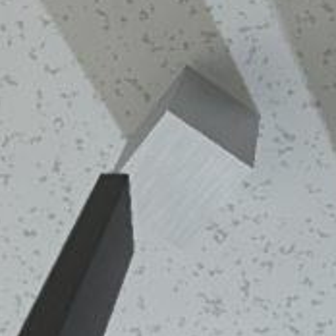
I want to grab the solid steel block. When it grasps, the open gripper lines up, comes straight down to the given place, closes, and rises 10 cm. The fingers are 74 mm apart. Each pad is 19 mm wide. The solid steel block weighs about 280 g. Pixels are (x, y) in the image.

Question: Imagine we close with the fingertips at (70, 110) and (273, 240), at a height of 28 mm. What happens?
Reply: It's held firmly, and lifts cleanly.
